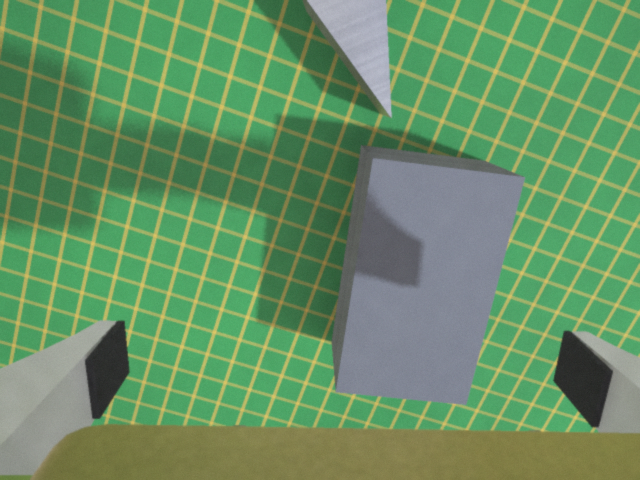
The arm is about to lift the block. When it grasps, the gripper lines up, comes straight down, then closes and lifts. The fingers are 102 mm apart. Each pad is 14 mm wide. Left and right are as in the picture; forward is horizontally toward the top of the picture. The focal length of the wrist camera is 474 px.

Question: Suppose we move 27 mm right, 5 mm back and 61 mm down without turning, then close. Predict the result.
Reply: It's held firmly, and lifts cleanly.

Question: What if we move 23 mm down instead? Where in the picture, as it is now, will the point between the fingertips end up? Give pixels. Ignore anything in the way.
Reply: (339, 307)
